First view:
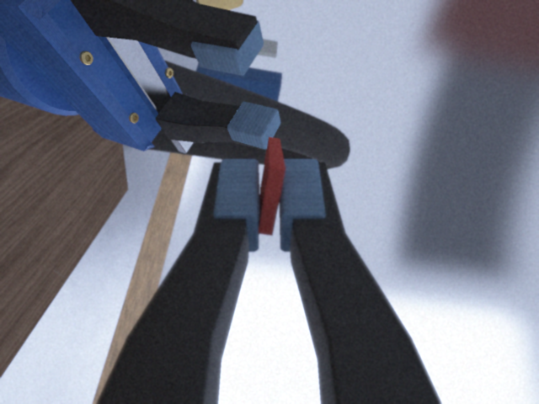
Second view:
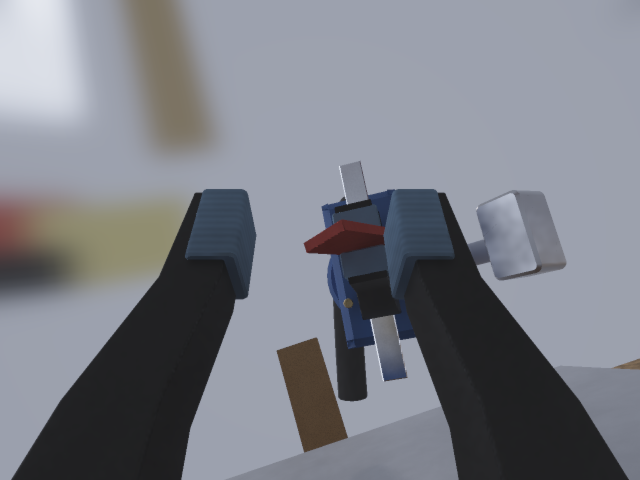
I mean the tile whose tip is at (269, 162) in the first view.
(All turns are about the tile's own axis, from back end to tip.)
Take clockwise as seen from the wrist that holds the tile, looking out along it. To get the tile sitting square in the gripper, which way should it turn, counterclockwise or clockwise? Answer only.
counterclockwise

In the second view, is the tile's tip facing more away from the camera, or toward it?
toward

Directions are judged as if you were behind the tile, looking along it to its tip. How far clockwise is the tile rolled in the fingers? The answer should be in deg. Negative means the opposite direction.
10

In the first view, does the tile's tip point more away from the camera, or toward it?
away
